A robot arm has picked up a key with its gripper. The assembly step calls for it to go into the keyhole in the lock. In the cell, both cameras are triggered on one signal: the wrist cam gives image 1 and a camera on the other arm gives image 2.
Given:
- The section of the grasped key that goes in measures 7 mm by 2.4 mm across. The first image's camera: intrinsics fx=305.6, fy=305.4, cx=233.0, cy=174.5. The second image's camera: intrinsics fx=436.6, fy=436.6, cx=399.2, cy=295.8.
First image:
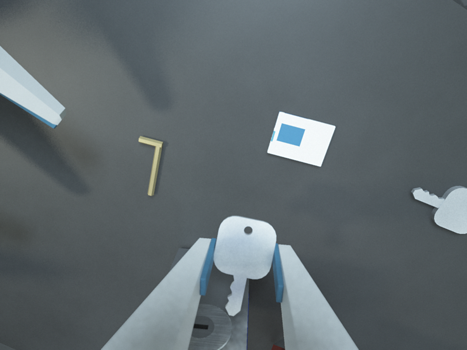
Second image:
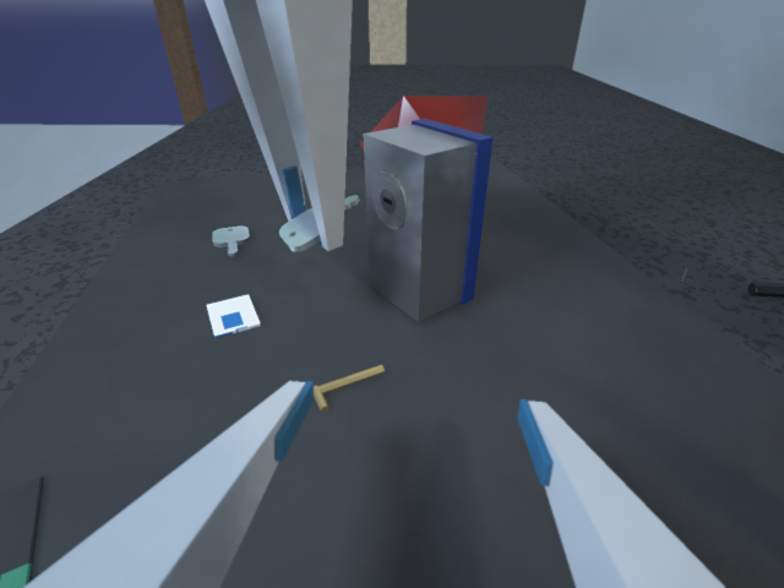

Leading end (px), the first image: (231, 314)
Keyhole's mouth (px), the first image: (200, 326)
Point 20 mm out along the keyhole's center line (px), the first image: (200, 292)
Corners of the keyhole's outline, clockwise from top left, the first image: (193, 323), (208, 325), (207, 329), (192, 328)
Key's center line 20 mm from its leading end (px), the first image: (240, 271)
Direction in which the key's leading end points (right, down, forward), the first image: [-0.20, 0.98, -0.01]
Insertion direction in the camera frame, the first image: [-0.05, 0.94, 0.34]
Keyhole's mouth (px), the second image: (387, 201)
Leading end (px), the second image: (358, 197)
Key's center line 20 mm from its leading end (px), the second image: (326, 217)
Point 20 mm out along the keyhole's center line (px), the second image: (355, 210)
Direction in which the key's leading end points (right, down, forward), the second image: [0.81, -0.56, 0.20]
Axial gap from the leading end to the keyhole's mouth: 8.9 mm
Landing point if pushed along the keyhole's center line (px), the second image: (372, 193)
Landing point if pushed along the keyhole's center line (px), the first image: (230, 329)
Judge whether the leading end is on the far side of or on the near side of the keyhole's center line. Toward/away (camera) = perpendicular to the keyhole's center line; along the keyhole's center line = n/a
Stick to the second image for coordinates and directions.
Far side
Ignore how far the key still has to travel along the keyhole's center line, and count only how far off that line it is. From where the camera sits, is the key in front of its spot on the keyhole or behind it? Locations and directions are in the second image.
behind
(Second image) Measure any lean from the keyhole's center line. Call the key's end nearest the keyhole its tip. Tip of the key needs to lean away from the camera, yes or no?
Yes
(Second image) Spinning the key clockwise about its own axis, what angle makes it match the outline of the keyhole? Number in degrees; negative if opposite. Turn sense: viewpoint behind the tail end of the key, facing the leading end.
0
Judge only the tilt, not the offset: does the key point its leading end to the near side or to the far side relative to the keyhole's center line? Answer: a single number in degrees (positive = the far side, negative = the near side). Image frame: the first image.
-20
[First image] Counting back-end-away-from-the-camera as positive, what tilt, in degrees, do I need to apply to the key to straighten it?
-20 degrees
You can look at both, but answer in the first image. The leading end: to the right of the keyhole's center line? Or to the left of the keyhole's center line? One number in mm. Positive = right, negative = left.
14.0
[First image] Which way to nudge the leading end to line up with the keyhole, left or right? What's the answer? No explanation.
Left
